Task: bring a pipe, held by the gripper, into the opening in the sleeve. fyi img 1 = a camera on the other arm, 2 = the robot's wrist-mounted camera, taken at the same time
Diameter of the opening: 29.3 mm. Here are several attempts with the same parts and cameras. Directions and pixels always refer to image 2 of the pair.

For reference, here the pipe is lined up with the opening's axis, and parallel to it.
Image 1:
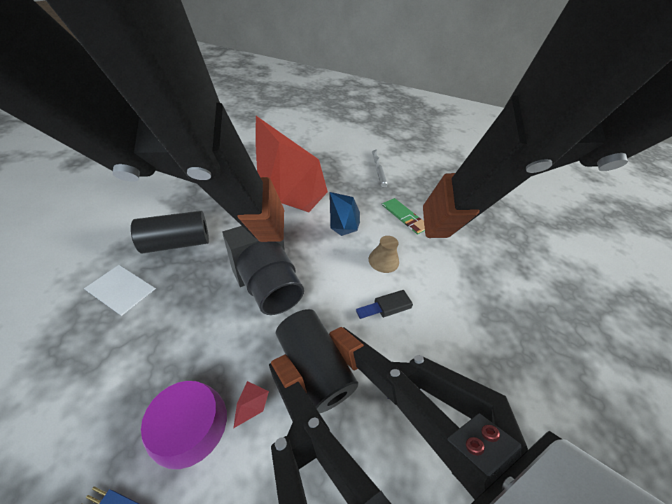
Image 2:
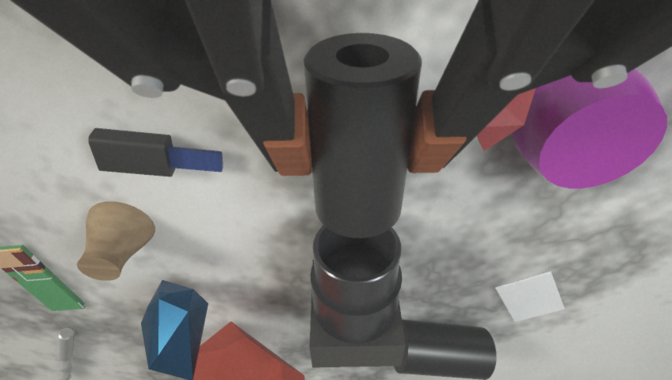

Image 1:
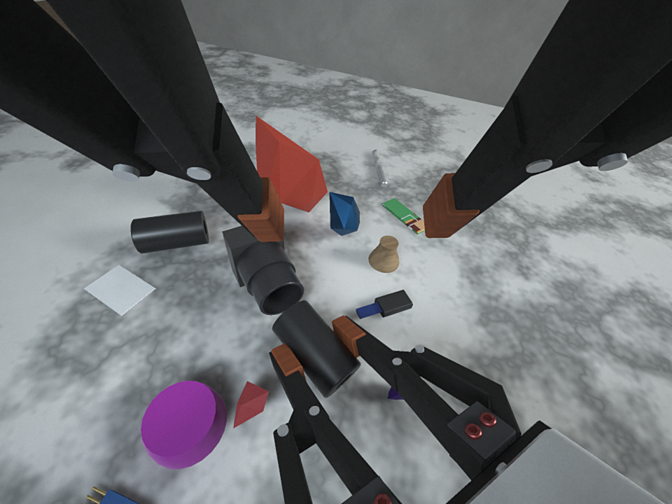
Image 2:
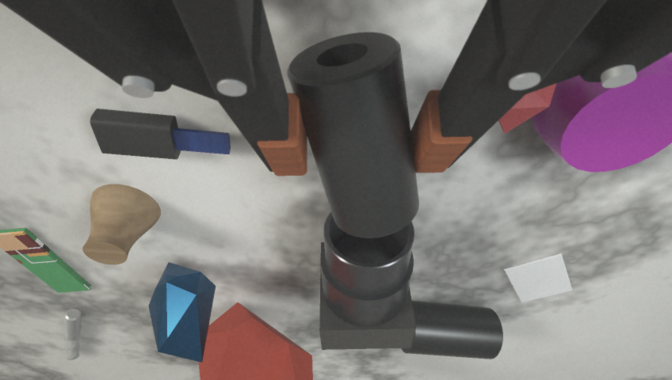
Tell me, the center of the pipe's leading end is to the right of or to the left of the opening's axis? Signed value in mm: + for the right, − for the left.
1.5

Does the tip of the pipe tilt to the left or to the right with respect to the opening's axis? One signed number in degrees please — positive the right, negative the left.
12

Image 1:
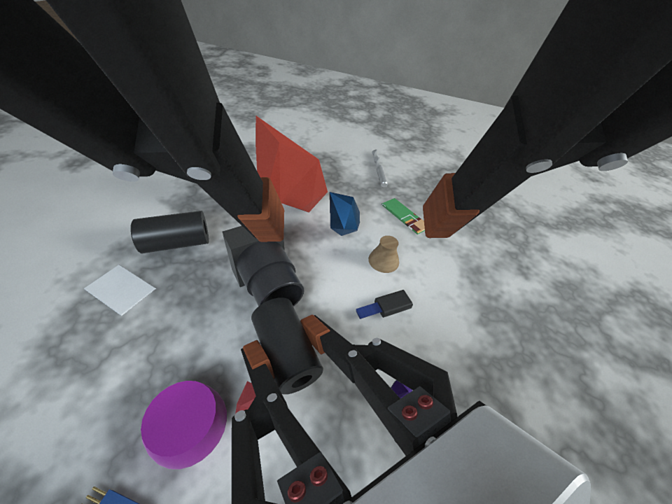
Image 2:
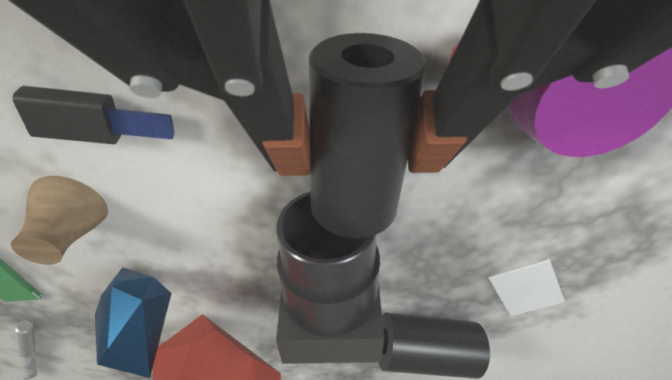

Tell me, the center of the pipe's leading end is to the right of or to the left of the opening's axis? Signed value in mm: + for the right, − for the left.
9.1

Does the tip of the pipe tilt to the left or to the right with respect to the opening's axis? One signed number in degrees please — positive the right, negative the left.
-3

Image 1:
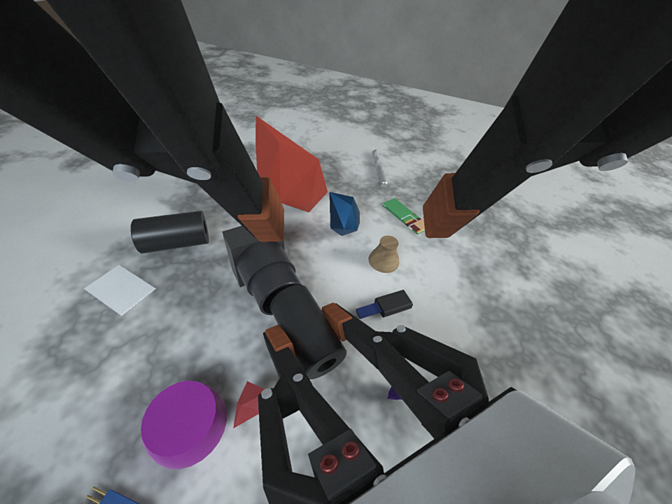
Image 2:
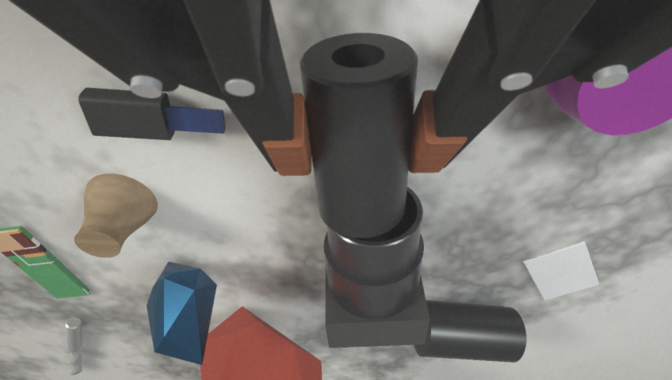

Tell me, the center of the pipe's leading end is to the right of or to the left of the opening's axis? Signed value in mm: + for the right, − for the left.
-4.0

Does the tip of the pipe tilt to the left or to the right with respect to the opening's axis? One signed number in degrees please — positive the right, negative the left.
0
